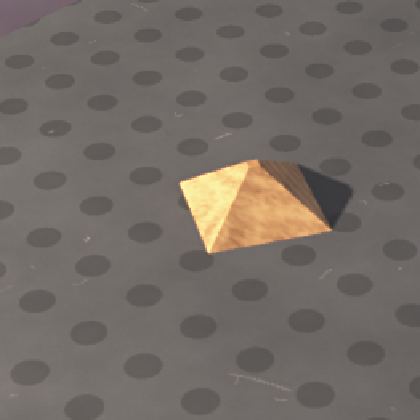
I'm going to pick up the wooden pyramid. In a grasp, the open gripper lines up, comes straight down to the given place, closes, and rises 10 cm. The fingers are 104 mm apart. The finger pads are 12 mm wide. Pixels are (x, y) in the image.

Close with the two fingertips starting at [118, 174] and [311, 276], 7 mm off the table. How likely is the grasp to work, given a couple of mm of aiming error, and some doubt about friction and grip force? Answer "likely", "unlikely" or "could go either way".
unlikely
